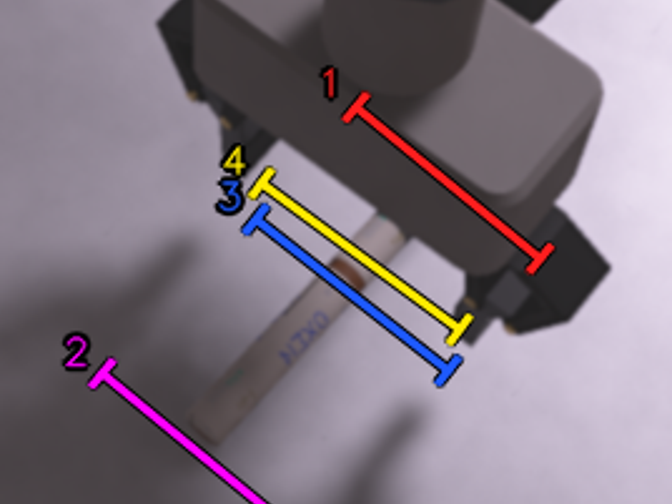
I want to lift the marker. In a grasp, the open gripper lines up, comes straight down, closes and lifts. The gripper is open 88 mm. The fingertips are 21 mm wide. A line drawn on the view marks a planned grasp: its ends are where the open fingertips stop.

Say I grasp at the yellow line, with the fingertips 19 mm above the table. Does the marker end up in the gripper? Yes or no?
No
